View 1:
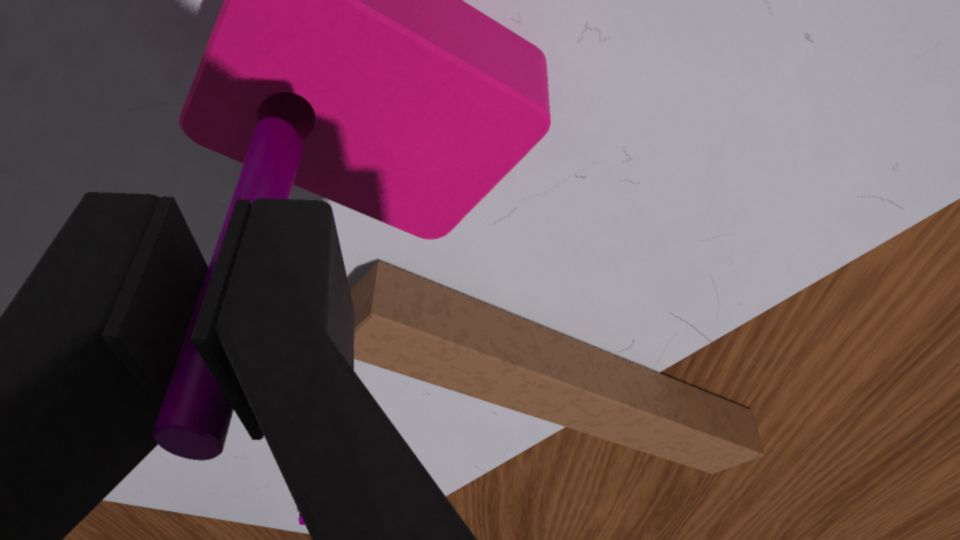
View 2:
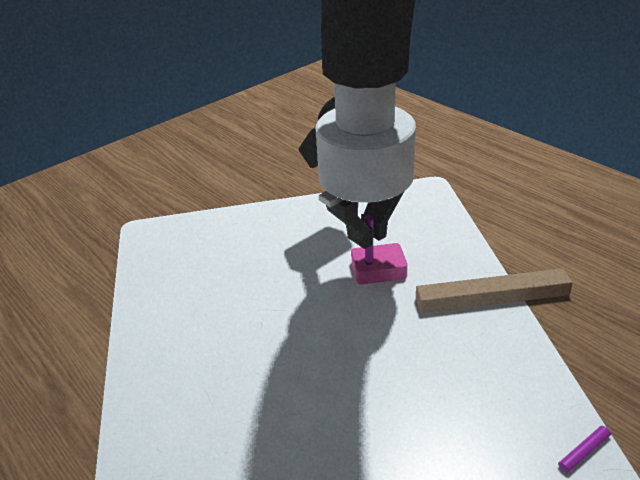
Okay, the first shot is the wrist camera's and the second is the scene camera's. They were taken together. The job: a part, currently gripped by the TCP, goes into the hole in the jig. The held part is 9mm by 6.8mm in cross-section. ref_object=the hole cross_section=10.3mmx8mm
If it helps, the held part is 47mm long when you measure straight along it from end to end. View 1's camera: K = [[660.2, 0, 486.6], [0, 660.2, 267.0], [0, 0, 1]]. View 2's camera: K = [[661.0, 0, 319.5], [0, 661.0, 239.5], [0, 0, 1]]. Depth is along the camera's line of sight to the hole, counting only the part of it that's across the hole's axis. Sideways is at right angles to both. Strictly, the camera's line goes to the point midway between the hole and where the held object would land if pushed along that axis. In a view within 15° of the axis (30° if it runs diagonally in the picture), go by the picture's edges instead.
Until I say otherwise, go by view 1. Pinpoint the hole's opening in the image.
(286, 119)

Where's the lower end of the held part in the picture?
(279, 139)

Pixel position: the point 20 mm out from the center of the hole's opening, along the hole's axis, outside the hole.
(256, 220)

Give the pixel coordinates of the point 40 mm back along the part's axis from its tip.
(206, 383)

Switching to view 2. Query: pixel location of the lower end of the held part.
(369, 260)

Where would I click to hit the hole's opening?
(368, 261)

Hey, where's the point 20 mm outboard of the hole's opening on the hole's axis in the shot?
(368, 244)

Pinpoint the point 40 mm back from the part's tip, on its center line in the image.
(368, 224)

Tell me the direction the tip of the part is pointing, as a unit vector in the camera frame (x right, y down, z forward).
[0.06, 0.80, 0.60]

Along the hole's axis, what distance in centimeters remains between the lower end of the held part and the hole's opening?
0.29 cm

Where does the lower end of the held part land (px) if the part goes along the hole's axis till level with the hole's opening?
(369, 262)

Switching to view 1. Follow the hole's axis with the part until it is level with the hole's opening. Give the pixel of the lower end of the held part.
(283, 126)

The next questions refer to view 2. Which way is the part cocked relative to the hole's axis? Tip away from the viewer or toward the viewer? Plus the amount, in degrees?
0.0°

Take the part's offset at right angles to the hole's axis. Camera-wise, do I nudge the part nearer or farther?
farther

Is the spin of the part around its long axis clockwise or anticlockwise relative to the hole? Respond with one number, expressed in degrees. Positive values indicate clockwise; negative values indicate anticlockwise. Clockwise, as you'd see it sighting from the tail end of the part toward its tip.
-31.8

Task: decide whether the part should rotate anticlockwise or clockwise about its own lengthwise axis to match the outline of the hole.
clockwise

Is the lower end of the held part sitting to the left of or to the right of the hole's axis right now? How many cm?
right, 0.04 cm

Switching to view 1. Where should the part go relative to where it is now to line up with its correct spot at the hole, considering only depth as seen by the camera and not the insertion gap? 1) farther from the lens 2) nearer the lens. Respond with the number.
2

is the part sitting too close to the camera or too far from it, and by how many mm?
too far from the camera, 1.7 mm
